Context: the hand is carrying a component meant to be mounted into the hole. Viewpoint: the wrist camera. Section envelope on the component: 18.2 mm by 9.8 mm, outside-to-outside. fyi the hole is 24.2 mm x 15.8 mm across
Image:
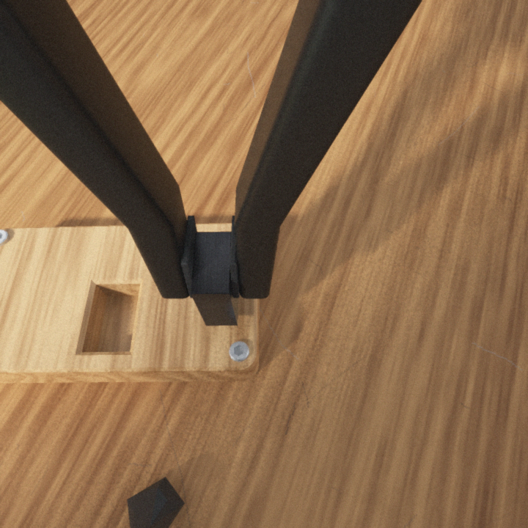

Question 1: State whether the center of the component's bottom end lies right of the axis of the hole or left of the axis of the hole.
Right
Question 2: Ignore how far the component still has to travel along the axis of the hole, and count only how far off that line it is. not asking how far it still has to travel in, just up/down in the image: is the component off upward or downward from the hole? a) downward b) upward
b
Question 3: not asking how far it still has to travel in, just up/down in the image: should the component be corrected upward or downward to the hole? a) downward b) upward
a
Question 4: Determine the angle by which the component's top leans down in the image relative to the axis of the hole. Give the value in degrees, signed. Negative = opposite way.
1.7
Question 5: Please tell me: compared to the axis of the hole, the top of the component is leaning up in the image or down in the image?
Down
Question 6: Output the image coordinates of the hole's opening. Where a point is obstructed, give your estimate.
(110, 315)
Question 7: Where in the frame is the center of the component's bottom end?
(223, 298)
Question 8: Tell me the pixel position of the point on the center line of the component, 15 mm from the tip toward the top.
(217, 280)
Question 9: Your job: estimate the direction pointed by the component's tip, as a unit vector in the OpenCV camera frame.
[0.03, 0.44, 0.90]
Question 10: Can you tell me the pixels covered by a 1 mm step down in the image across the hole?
2.9
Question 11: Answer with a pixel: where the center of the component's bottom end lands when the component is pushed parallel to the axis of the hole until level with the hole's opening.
(225, 306)
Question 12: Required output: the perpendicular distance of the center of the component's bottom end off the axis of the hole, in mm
38.6
